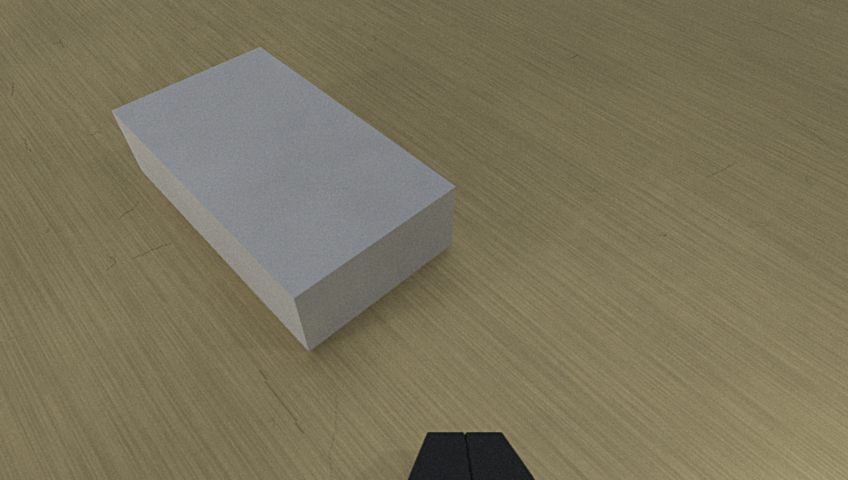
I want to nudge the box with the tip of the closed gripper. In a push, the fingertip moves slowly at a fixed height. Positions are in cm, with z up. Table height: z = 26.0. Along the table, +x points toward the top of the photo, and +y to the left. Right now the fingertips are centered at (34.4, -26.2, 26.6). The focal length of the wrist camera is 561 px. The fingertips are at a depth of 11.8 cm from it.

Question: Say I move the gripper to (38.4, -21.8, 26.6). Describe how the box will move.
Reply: It slides, and turns clockwise by about 10° (seen from above).

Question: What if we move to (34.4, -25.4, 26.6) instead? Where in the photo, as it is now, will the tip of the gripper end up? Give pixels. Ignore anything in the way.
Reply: (422, 456)

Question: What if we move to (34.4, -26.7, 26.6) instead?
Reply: (486, 456)
